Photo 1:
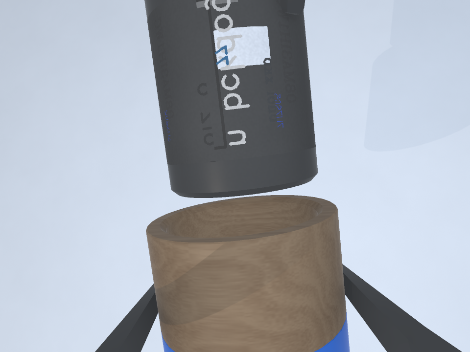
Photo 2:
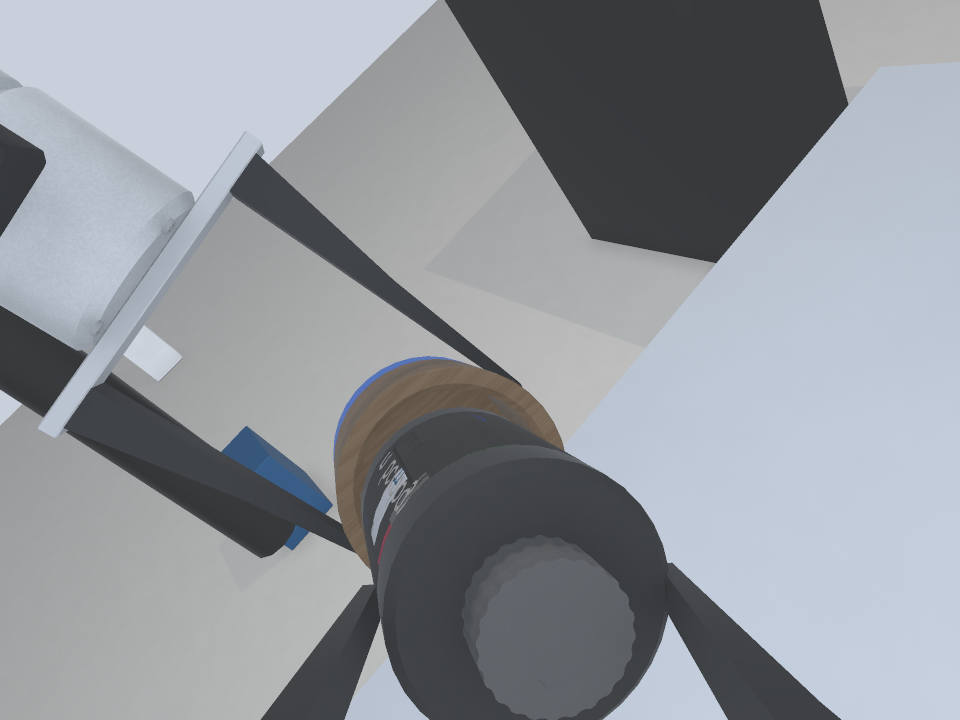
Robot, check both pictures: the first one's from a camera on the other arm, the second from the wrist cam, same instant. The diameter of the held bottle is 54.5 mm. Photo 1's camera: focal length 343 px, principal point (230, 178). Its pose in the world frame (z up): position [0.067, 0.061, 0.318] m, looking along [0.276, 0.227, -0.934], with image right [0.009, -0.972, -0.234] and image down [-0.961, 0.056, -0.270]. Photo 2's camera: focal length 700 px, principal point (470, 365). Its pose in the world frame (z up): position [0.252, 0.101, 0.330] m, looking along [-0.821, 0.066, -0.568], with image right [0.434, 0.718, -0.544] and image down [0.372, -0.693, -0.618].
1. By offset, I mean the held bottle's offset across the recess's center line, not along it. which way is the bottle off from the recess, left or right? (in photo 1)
right
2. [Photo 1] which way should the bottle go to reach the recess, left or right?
left
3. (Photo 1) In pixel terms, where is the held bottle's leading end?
(244, 184)
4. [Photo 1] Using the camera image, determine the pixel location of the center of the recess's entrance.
(240, 213)
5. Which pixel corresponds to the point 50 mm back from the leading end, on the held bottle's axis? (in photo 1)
(228, 48)
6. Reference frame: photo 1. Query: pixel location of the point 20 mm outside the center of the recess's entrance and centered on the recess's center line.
(234, 161)
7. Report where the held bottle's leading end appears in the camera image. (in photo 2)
(457, 501)
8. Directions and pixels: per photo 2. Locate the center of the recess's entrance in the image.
(456, 484)
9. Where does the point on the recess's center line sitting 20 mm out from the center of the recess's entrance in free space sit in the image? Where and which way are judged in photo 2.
(469, 501)
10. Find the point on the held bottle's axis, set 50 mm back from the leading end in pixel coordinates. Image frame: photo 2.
(500, 561)
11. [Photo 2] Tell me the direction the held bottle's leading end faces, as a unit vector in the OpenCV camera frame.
[-0.20, -0.07, 0.98]
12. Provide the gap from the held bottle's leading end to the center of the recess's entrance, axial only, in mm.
11.0 mm
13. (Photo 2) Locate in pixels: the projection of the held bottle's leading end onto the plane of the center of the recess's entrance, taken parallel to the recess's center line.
(450, 491)
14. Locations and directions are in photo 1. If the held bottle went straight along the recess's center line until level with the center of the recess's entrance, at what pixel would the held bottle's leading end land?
(247, 212)
